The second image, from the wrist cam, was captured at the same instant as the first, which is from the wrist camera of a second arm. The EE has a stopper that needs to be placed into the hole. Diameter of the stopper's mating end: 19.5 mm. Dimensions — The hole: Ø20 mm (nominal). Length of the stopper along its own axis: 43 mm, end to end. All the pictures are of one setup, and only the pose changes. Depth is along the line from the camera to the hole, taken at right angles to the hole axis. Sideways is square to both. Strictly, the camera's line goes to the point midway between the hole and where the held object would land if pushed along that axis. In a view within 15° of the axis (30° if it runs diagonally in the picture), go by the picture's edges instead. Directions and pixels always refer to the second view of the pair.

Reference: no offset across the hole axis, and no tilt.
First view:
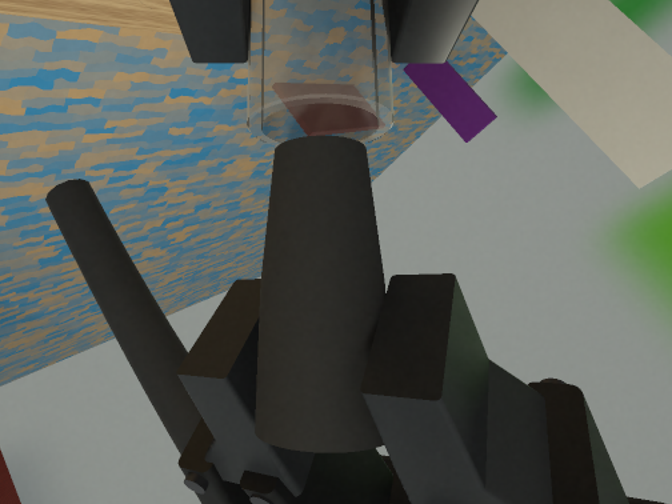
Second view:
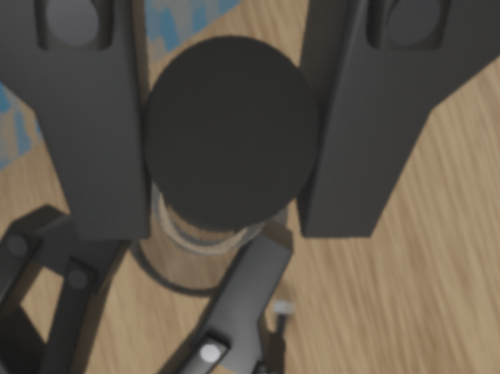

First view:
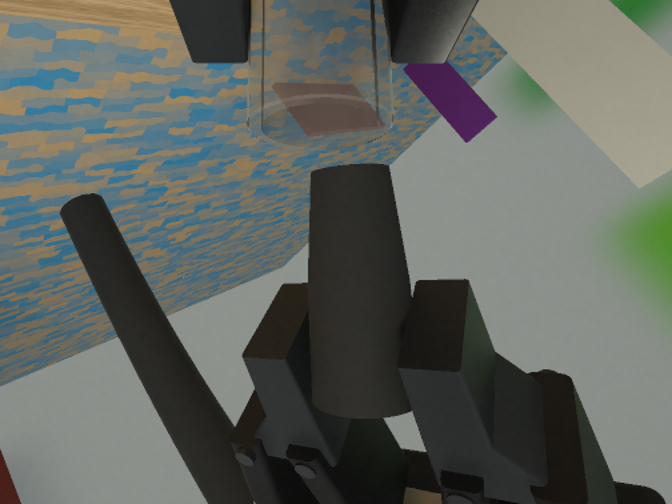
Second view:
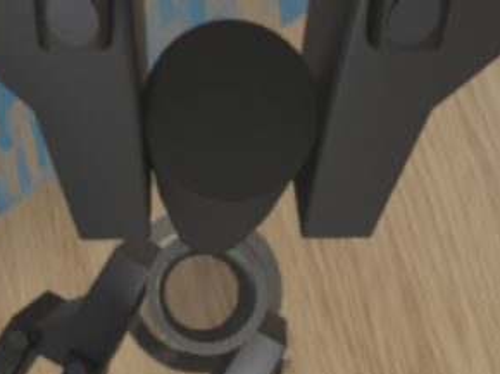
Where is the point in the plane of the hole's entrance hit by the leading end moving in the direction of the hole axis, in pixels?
(211, 216)

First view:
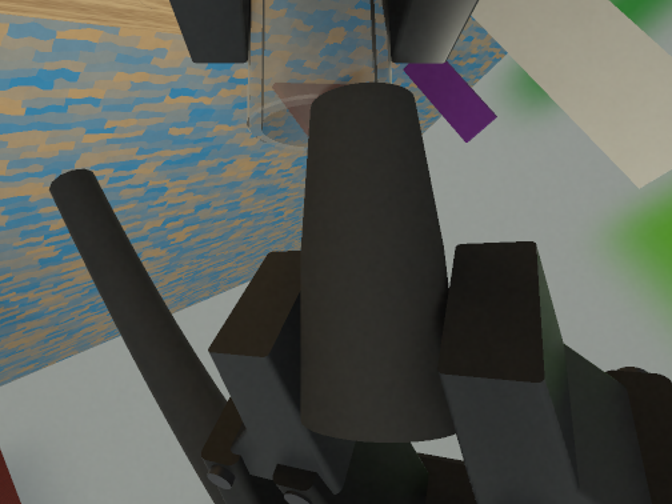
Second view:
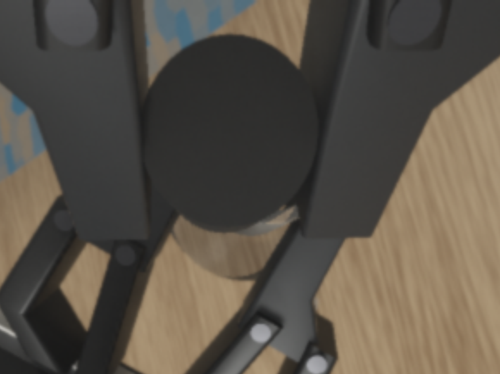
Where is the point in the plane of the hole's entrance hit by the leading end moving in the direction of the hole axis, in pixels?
(221, 186)

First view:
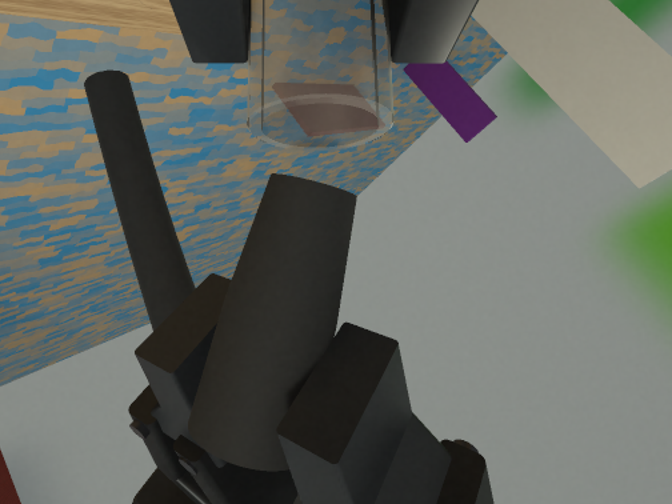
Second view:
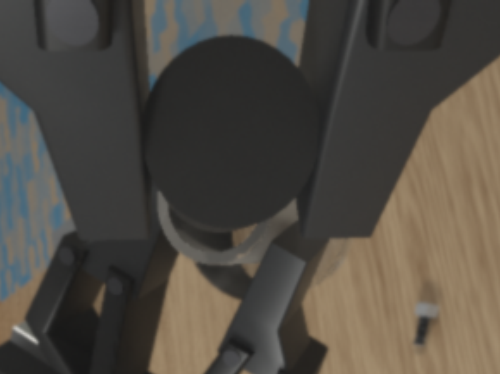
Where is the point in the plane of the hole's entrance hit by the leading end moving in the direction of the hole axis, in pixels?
(225, 189)
